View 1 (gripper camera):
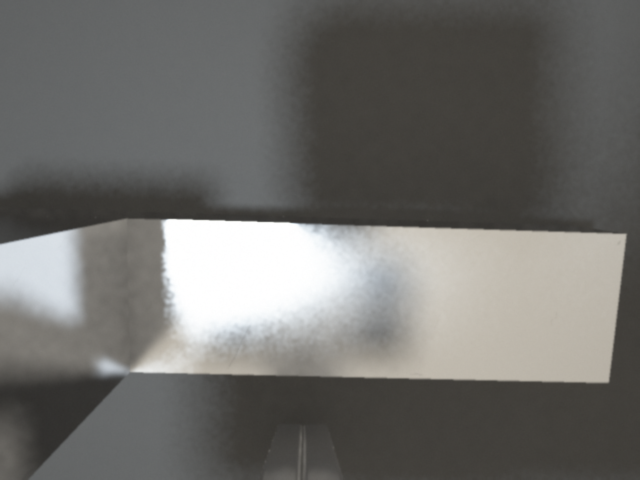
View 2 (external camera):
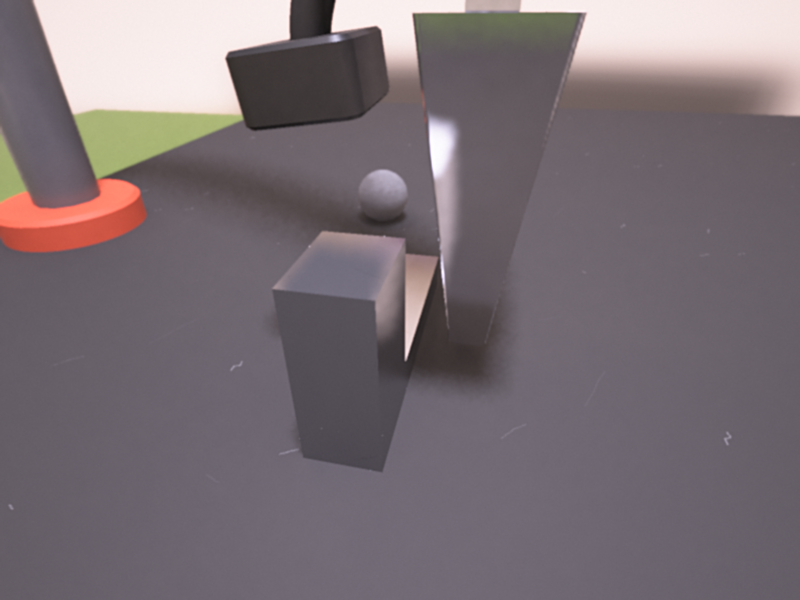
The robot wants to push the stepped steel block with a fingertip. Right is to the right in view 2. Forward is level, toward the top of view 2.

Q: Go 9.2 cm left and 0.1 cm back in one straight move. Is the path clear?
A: No
